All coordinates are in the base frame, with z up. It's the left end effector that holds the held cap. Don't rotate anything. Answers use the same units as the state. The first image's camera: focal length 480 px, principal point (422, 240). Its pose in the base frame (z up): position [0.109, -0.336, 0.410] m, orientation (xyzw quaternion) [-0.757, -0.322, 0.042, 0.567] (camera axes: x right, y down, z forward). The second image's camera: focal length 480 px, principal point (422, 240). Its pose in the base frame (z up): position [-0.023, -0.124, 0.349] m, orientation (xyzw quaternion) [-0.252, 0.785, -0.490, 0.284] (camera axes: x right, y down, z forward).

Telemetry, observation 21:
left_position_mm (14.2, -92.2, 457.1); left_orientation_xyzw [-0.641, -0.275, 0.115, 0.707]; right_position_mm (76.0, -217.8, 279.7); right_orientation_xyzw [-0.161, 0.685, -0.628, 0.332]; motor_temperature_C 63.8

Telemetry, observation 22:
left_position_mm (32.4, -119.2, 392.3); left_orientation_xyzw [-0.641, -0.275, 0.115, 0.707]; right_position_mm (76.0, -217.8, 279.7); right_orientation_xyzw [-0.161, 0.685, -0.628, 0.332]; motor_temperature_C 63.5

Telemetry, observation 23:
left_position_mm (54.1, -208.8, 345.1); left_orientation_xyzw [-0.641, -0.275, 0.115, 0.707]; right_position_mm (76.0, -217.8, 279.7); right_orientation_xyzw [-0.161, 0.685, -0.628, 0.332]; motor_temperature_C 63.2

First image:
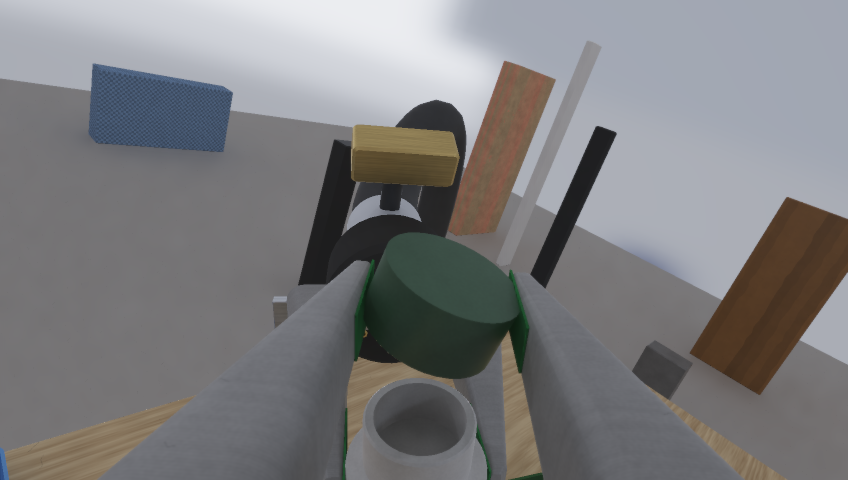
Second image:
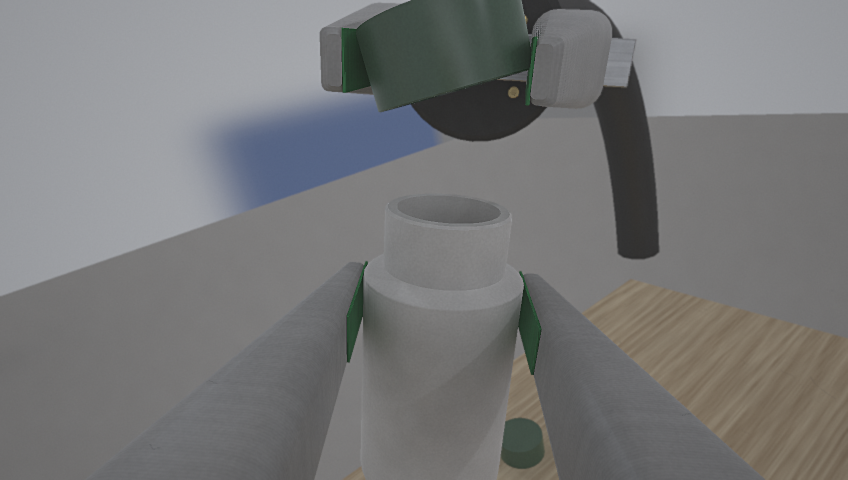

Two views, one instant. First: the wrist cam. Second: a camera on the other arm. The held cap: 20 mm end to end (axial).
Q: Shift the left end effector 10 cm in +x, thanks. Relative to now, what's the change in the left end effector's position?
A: (100.0, 0.0, 0.0)
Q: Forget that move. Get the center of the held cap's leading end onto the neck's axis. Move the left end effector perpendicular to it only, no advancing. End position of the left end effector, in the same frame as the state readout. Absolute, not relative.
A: (56.1, -212.1, 344.7)
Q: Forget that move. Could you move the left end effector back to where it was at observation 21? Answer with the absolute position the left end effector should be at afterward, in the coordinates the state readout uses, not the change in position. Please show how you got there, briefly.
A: Now at (54.1, -208.8, 345.1)
Move by (-39.9, 116.6, 112.0)
x: 54.1 - 39.9 = 14.2
y: -208.8 + 116.6 = -92.2
z: 345.1 + 112.0 = 457.1
So: (14.2, -92.2, 457.1)
